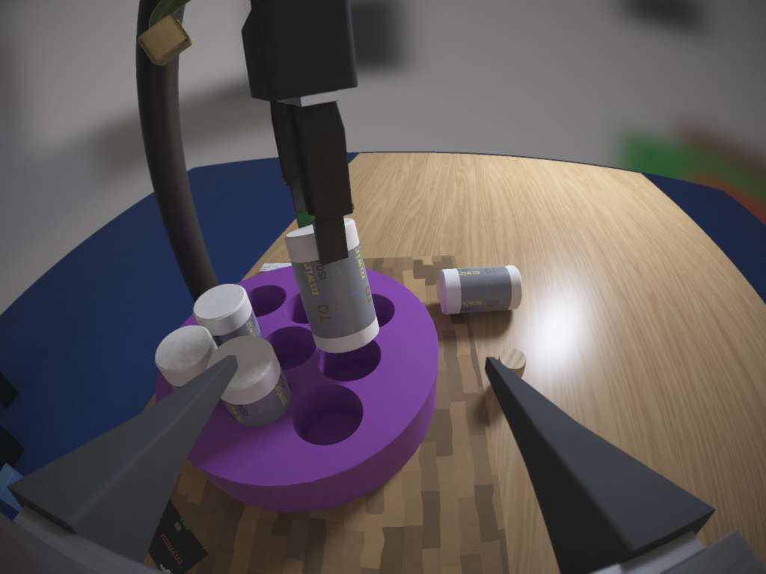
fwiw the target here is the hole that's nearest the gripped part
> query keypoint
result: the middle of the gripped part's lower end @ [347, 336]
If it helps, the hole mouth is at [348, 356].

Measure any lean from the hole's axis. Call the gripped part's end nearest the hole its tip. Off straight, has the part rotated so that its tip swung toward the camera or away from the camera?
Toward the camera

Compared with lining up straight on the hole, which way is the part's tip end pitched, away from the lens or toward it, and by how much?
Toward the lens, 18°

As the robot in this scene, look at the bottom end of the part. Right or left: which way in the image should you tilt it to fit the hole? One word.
left

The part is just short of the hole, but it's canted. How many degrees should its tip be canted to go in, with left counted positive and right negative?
+4°

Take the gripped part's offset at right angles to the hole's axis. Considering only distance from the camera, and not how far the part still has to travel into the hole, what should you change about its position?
Move it closer to the camera

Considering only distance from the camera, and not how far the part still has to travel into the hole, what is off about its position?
It is too far from the camera
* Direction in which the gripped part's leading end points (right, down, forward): [0.20, 0.92, 0.33]
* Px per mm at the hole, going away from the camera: 0.8
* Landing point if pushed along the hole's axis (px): [350, 353]
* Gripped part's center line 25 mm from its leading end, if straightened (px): [343, 316]
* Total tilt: 18°
